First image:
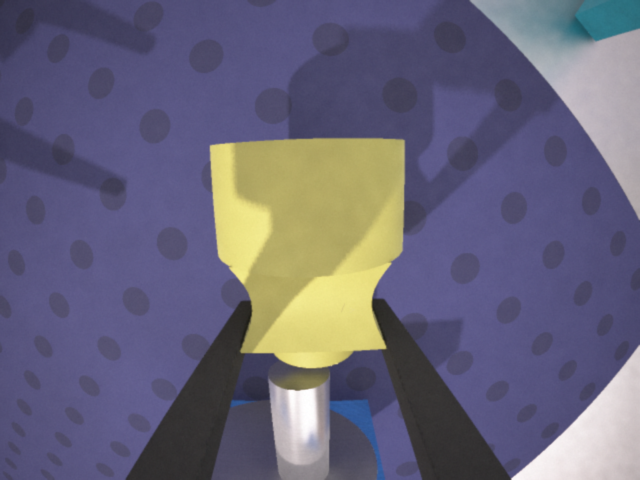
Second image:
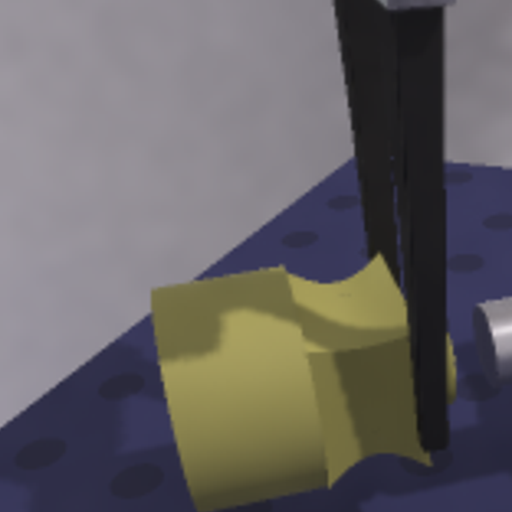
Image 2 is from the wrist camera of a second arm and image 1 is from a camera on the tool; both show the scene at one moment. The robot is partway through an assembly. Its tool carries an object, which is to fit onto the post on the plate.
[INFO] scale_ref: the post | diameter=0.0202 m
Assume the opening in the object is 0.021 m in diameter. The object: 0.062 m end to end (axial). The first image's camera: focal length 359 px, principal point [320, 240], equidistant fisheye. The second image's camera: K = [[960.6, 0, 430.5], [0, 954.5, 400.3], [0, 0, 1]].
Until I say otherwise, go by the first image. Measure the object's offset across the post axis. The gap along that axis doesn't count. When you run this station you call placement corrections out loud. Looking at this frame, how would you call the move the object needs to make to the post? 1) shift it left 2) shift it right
1

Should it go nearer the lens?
Yes

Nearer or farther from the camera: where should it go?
nearer
